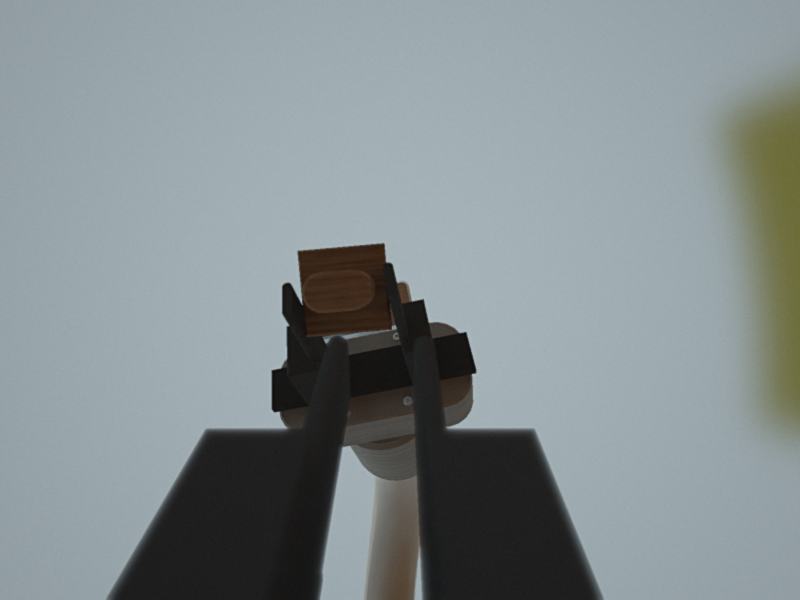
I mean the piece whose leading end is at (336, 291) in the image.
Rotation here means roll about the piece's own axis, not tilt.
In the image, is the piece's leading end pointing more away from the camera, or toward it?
Toward
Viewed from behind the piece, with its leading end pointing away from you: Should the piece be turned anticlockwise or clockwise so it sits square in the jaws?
Clockwise
